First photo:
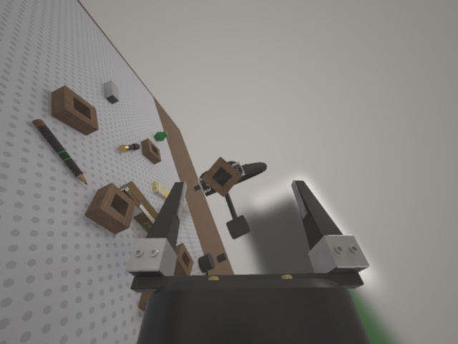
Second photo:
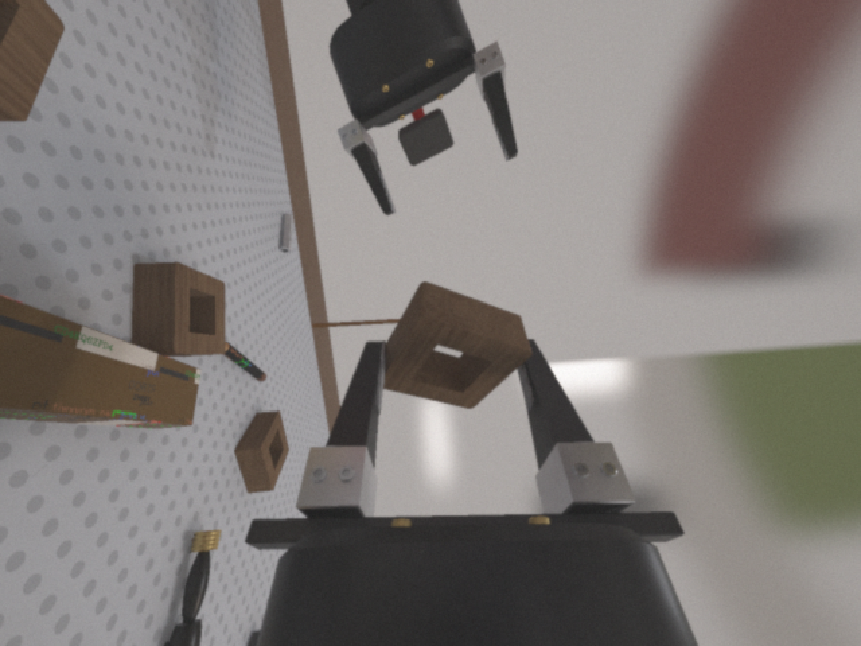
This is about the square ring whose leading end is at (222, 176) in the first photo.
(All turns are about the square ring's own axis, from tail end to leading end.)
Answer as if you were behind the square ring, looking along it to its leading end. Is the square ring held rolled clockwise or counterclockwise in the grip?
clockwise
